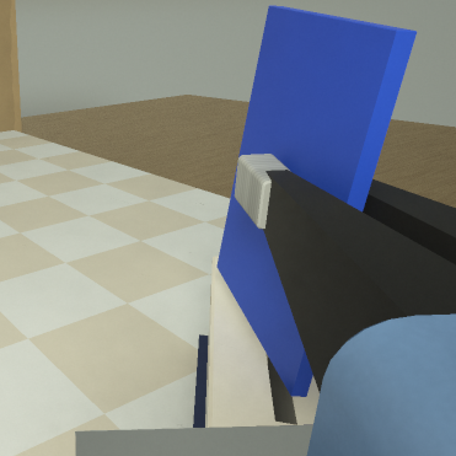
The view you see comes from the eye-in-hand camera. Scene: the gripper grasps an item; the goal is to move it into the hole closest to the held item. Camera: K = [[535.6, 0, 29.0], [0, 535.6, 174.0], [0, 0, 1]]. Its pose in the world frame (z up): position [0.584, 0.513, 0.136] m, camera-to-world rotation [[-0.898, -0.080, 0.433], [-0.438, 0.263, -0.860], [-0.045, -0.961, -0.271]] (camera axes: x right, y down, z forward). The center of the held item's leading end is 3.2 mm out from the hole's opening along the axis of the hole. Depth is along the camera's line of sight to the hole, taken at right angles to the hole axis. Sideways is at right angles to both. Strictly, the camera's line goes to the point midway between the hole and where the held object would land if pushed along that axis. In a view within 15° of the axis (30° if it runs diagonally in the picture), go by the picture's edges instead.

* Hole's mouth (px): (274, 348)
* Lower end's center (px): (253, 321)
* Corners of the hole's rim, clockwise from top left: (258, 296), (273, 297), (297, 425), (275, 421)
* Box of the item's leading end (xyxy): [216, 267, 306, 397]
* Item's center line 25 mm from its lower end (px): (271, 244)
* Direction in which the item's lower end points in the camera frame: [-0.04, 0.93, 0.37]
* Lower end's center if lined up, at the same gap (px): (275, 338)
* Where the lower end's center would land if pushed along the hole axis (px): (252, 330)
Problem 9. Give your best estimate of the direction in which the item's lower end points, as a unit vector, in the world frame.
[0.12, -0.05, -0.99]
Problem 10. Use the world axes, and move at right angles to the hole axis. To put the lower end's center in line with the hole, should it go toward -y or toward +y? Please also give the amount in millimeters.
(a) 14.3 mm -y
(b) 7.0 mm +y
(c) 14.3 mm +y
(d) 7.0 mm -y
b
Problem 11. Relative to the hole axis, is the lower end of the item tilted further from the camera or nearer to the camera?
Further
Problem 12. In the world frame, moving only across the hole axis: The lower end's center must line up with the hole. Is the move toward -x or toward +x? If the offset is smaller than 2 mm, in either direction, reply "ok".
-x
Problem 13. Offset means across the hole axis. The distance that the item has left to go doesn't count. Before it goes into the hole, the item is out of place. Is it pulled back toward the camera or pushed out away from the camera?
Pushed out
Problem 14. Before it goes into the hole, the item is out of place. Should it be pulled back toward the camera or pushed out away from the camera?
Pulled back
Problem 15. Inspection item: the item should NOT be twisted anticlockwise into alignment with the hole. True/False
True
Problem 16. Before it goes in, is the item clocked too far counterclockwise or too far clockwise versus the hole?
counterclockwise
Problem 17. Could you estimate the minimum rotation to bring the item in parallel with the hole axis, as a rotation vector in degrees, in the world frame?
[3, 7, 0]
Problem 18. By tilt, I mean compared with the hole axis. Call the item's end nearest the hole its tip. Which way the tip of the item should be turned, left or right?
It should be turned to the right.
